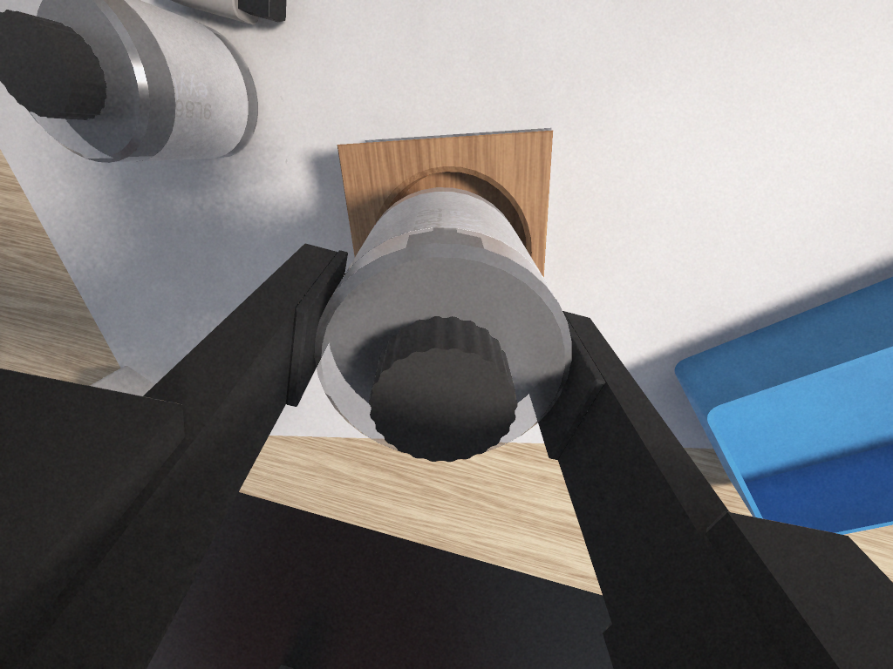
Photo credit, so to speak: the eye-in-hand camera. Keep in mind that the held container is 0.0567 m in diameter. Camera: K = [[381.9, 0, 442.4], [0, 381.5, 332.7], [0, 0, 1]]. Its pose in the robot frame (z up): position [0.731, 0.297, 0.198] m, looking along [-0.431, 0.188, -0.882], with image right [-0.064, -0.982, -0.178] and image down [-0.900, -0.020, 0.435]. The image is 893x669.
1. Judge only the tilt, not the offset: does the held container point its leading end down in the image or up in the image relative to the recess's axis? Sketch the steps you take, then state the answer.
Leading end at [443, 267]
50 mm back along its center line: [443, 336]
If it were straight, that would be at [407, 323]
The difference has a component of 11.4 px down in the image
At about 3.54 px/mm, that's 11.4 / 3.54 = 3.2 mm
Its rear end leans asin(3.2 / 50) = 4° that way, so its leading end points up in the image
Answer: Up
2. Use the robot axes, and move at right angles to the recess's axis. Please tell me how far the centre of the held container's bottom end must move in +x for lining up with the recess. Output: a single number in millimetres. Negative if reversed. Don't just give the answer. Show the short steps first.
Move right ≈ -0.9 mm, along [-0.07, -1.00, 0.00]
Move down in the image ≈ -0.1 mm, along [-1.00, 0.07, 0.00]
x: -0.9 × -0.07 + -0.1 × -1.0 = 0.2 mm
Answer: 0.2
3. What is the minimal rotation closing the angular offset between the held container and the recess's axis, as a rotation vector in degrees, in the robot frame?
[-10, 4, 0]
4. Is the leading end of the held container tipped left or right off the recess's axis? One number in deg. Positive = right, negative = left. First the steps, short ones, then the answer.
Leading end at [443, 267]
50 mm back along its center line: [443, 336]
If it were straight, that would be at [407, 323]
The difference has a component of 34.2 px right
At about 3.86 px/mm, that's 34.2 / 3.86 = 8.9 mm
Its rear end leans asin(8.9 / 50) = 10° that way, so its leading end points left
Answer: -10
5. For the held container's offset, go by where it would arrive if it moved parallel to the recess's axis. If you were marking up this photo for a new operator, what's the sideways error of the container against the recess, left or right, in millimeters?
Right, 0.9 mm
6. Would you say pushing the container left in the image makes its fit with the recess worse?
No
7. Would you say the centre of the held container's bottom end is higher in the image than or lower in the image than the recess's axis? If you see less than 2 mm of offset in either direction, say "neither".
neither
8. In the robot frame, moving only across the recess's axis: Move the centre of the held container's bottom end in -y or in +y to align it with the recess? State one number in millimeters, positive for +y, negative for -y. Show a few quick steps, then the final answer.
Move right ≈ -0.9 mm, along [-0.07, -1.00, 0.00]
Move down in the image ≈ -0.1 mm, along [-1.00, 0.07, 0.00]
y: -0.9 × -1.0 + -0.1 × 0.07 = 0.9 mm
Answer: 0.9
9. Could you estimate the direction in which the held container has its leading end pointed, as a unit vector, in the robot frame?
[0.08, 0.17, -0.98]
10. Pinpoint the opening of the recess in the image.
[449, 253]
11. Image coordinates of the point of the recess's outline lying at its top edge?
[449, 172]
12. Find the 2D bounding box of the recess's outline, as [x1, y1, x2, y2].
[377, 172, 526, 322]
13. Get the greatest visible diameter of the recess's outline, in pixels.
152 px
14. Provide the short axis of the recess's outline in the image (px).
146 px
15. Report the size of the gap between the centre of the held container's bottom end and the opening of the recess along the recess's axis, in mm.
19.5 mm
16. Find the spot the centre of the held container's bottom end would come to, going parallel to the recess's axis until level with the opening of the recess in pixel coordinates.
[451, 254]
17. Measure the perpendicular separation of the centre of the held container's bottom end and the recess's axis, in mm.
0.9 mm
